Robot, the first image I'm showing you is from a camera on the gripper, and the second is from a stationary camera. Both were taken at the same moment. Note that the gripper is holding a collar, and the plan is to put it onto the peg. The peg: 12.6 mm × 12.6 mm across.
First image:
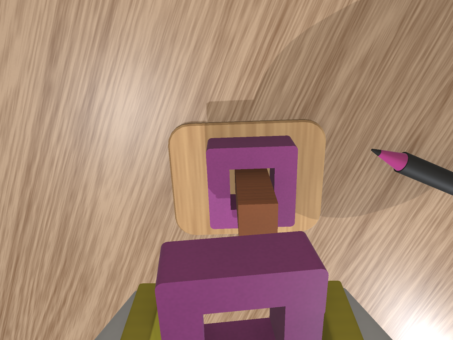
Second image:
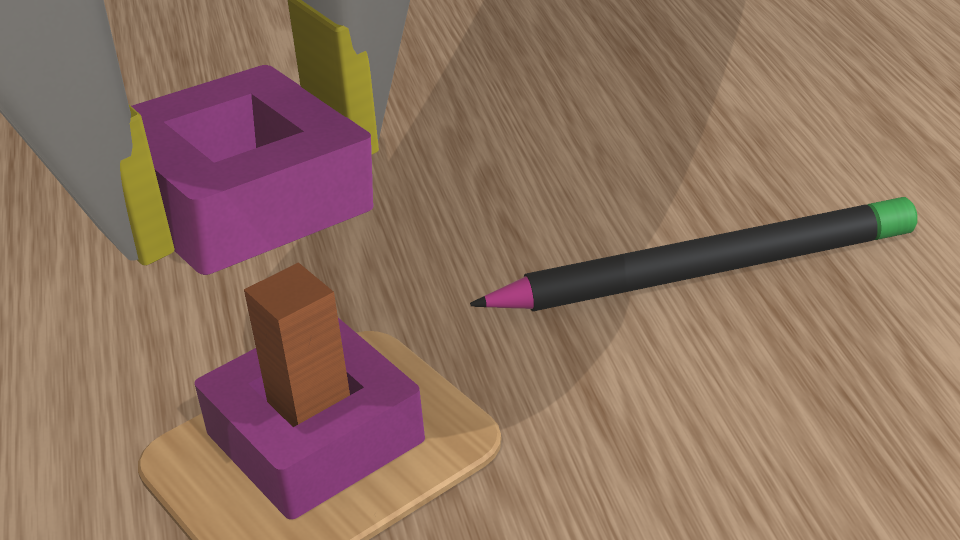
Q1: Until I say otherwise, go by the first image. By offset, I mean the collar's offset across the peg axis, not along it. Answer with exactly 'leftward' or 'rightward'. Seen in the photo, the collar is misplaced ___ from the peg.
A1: leftward
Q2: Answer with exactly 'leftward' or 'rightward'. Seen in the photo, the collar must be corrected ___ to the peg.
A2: rightward
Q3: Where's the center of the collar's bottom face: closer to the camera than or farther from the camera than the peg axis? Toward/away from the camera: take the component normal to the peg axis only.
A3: farther
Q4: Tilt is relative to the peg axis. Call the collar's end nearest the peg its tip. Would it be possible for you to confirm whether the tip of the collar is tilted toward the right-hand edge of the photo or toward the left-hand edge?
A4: It is tilted toward the left-hand edge.
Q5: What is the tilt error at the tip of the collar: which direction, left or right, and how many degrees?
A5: Left, 5°
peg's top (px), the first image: (258, 221)
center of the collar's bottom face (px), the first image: (236, 294)
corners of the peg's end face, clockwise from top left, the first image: (238, 204), (278, 203), (277, 238), (238, 239)
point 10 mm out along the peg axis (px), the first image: (261, 239)
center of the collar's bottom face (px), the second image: (240, 199)
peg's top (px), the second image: (288, 290)
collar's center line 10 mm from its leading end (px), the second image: (235, 149)
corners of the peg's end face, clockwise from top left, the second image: (243, 289), (298, 262), (333, 291), (278, 320)
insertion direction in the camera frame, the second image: [0.05, 0.79, 0.62]
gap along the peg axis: 28 mm
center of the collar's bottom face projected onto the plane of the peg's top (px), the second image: (264, 320)
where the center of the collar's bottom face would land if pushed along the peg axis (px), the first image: (233, 234)
